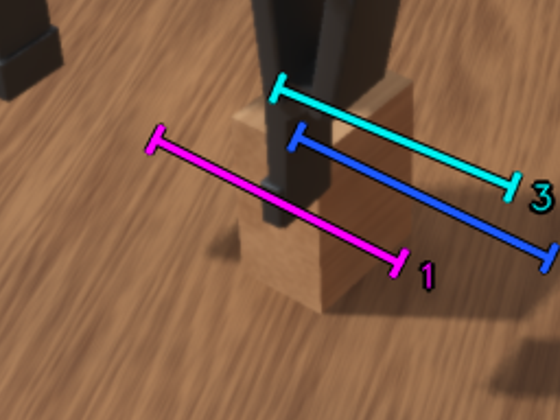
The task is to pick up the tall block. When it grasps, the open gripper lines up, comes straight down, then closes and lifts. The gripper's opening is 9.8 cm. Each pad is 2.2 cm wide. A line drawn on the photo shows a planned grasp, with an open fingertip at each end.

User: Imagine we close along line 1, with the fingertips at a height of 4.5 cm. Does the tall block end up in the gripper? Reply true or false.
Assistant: true
